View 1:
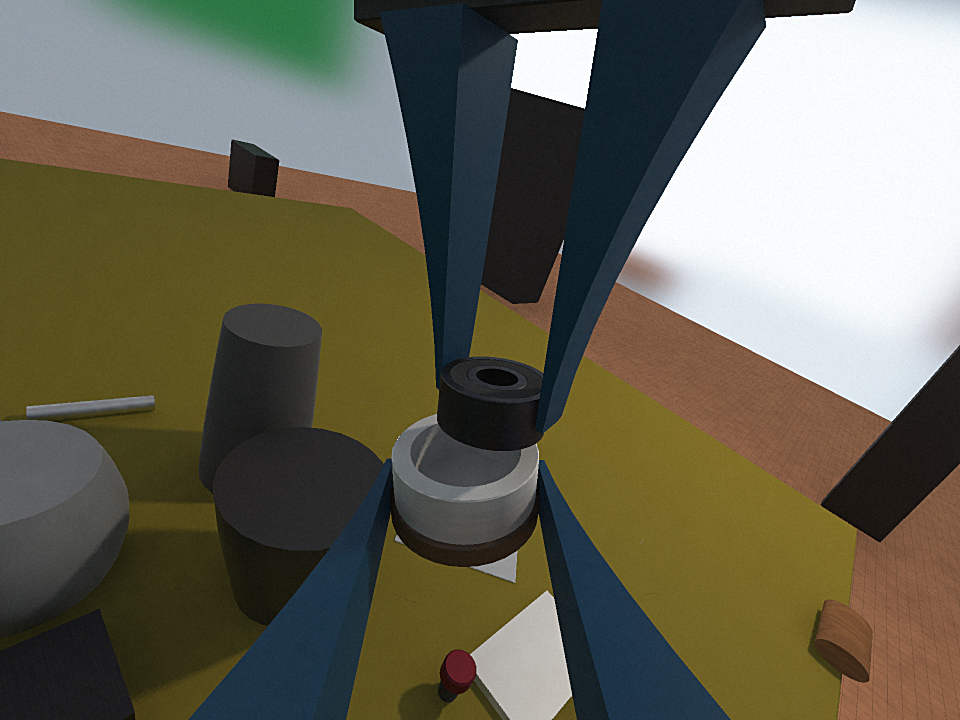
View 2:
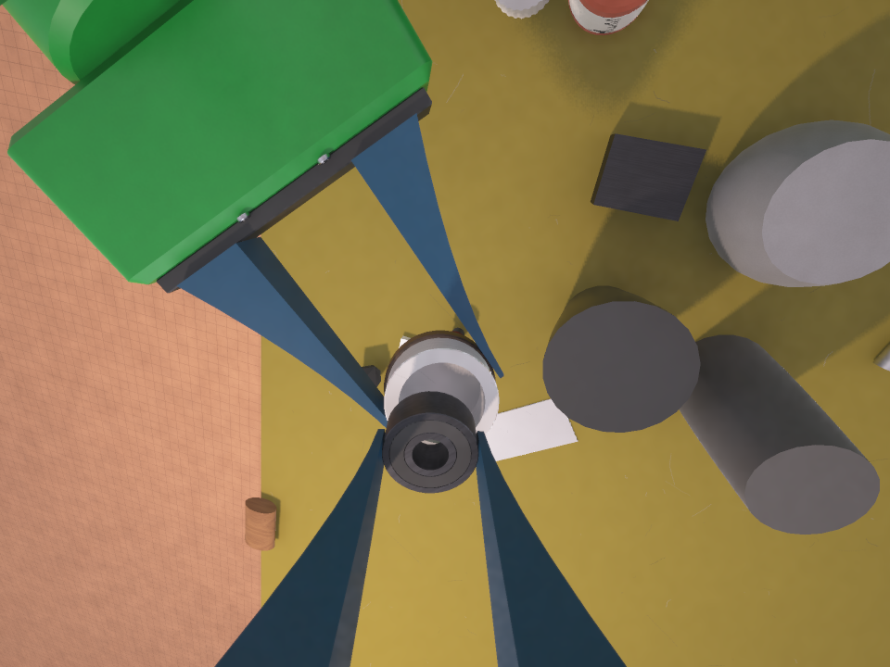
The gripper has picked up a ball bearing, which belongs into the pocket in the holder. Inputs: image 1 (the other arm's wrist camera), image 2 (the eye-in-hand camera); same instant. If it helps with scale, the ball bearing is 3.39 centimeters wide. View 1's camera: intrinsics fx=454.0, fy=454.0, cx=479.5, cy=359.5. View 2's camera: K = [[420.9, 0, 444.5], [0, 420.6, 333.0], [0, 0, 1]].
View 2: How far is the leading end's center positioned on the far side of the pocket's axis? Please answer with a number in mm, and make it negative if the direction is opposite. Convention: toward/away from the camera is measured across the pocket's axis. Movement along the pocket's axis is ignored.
6.8
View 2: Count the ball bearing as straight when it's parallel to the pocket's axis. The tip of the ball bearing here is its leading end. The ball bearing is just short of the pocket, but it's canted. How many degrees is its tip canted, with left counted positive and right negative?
-3°
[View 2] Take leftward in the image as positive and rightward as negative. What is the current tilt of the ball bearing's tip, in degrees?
-3°
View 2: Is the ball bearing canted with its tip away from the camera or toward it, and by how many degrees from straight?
Tip toward the camera, 7°
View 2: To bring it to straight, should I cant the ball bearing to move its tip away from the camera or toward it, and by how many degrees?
Tip away from the camera, 7°
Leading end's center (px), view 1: (490, 420)
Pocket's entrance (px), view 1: (465, 449)
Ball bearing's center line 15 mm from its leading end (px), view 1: (497, 377)
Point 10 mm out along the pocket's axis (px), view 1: (466, 422)
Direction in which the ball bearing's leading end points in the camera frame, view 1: [-0.12, 0.93, 0.36]
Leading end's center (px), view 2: (431, 430)
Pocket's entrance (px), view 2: (442, 403)
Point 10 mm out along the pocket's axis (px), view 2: (443, 414)
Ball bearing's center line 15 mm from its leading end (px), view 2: (430, 455)
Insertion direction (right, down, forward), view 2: [-0.05, -0.25, 0.97]
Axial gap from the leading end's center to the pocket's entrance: 8.3 mm
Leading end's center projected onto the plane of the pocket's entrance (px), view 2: (430, 420)
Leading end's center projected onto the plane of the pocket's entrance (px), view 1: (489, 442)
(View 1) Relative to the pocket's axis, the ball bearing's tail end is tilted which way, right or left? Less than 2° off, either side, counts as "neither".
Right
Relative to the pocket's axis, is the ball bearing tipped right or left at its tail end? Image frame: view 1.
Right
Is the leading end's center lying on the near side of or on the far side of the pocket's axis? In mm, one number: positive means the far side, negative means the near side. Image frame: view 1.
3.6
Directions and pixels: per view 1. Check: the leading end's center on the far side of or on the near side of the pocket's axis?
Far side
